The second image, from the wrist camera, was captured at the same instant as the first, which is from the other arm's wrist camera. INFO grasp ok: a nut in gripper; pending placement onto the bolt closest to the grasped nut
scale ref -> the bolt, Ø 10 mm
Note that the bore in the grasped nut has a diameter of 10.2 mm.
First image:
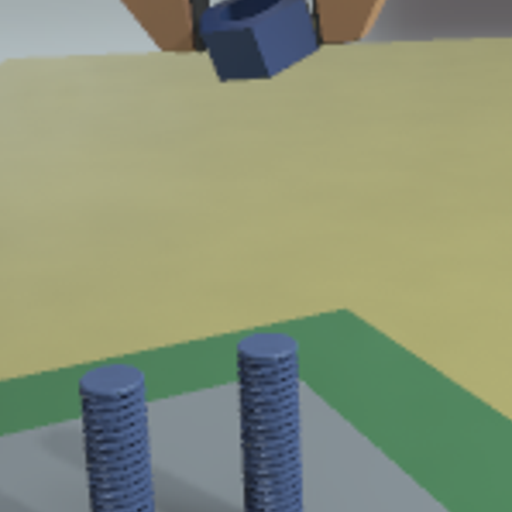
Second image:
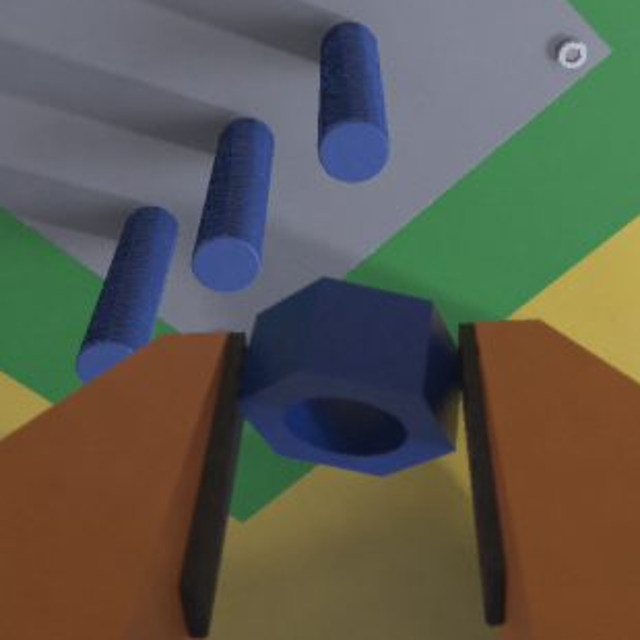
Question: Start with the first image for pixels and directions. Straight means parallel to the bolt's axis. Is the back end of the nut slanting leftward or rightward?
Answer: It slants leftward.
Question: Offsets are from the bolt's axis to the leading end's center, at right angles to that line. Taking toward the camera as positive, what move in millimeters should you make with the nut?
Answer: 6.7 mm
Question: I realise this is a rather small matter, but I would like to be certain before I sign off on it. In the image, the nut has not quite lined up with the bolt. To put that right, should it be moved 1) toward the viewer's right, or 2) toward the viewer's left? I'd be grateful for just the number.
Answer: 2
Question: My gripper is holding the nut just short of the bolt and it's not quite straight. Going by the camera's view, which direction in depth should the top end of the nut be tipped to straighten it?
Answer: Away from the camera
